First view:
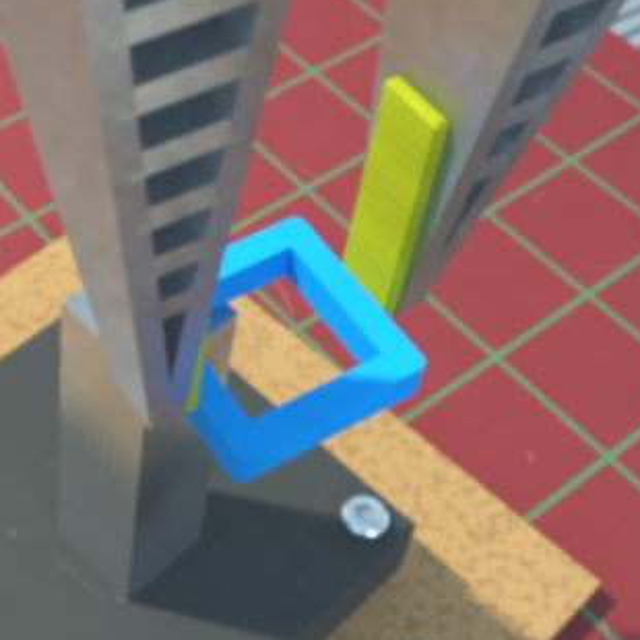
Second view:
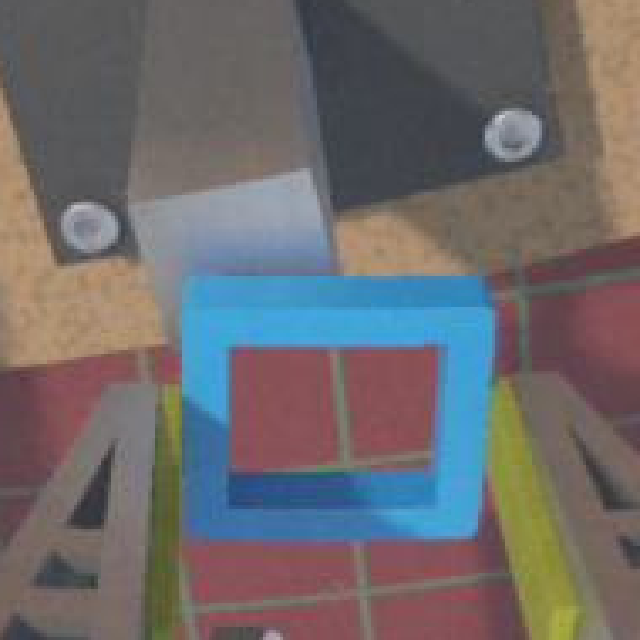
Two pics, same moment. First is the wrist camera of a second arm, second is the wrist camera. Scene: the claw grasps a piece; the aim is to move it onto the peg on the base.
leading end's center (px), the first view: (266,356)
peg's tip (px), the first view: (149,307)
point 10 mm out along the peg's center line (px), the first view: (154,251)
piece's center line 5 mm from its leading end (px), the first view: (271,330)
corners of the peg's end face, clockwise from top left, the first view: (61,303), (150,240), (238,312), (148,381)
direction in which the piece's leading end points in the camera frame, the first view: [0.02, 0.67, 0.75]
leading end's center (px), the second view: (333,393)
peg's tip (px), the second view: (238,264)
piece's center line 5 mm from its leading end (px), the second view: (334,428)
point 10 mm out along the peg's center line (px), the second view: (240,329)
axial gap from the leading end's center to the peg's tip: 0.7 mm
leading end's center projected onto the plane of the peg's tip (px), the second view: (332,388)
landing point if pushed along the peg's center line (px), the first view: (266,360)
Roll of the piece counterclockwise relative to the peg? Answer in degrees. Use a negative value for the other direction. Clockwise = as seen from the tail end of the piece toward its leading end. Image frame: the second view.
-13
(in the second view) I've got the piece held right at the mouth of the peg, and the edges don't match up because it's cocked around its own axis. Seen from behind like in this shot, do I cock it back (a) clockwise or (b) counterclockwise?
b
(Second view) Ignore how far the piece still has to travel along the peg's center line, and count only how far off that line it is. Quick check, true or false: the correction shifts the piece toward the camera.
True
